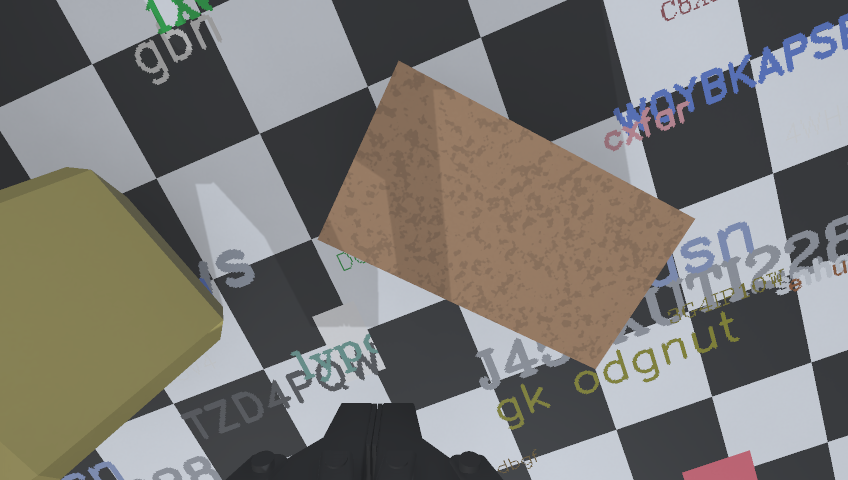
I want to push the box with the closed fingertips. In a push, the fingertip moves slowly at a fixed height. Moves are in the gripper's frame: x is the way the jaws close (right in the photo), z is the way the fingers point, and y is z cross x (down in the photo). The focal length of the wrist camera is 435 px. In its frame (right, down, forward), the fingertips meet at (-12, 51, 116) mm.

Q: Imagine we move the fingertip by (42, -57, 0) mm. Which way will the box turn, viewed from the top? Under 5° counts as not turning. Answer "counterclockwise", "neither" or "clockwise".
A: counterclockwise
